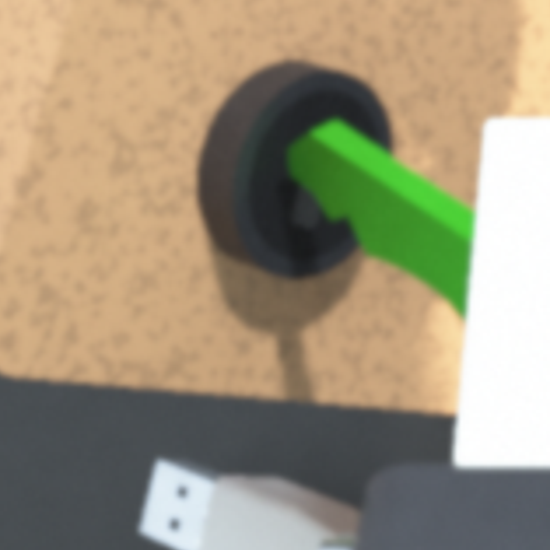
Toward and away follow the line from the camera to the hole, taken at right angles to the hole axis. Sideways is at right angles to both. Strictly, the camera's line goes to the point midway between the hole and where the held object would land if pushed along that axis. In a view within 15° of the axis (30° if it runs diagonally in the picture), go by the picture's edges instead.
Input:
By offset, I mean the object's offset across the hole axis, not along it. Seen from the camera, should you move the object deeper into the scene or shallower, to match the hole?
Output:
Deeper

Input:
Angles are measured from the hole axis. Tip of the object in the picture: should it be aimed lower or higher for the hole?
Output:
lower

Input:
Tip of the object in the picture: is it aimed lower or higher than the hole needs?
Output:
higher

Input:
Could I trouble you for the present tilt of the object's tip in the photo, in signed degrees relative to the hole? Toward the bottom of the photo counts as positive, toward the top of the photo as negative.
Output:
-11.9°

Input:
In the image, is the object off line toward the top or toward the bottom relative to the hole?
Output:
Toward the top

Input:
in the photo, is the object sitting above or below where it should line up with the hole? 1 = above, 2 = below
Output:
1

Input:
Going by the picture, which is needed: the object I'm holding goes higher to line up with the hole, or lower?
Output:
lower

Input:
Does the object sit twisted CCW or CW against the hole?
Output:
It sits twisted 32.8° CCW.
